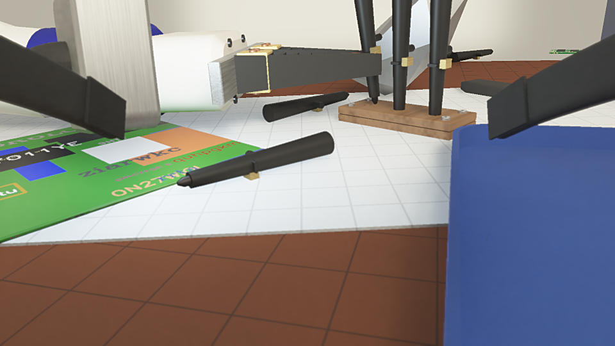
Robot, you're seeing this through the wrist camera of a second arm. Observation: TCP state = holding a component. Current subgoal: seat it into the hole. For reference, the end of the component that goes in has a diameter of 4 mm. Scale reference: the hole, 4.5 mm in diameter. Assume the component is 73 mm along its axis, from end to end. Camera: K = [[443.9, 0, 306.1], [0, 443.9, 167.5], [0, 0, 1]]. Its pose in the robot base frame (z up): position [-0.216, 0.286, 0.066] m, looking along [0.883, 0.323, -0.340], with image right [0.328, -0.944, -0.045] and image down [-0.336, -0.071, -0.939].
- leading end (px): [375, 103]
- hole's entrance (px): [367, 104]
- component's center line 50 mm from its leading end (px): [365, 17]
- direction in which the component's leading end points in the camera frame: [0.17, 0.92, 0.36]
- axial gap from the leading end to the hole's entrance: 0.3 mm
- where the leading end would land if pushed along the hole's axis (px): [375, 104]
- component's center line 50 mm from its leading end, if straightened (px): [376, 16]
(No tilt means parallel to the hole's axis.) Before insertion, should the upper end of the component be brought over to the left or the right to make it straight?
right
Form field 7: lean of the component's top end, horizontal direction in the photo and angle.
Left, 7°
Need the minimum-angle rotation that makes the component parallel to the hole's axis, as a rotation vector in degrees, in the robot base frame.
[6, 3, 0]
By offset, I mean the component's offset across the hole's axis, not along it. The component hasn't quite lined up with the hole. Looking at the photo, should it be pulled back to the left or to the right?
It should be pulled back to the left.
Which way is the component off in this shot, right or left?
It's off to the right.
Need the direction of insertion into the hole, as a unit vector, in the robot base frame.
[0.00, 0.00, -1.00]
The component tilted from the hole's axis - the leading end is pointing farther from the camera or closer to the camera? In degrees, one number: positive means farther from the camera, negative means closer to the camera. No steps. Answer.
2
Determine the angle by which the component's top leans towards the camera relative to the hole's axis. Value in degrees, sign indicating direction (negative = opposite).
2
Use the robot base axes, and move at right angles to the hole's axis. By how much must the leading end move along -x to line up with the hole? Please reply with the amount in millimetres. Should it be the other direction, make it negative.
2.2
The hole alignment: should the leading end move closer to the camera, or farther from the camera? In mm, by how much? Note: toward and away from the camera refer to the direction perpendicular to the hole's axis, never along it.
Can't tell exactly from this view: probably between 7.0 mm closer and 6.0 mm farther. A closer look or another angle would help.
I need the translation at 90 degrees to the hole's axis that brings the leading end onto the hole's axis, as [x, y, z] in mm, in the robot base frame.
[-2.2, 4.4, 0.0]
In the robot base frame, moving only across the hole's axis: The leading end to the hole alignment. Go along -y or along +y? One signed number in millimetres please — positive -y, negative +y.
-4.4
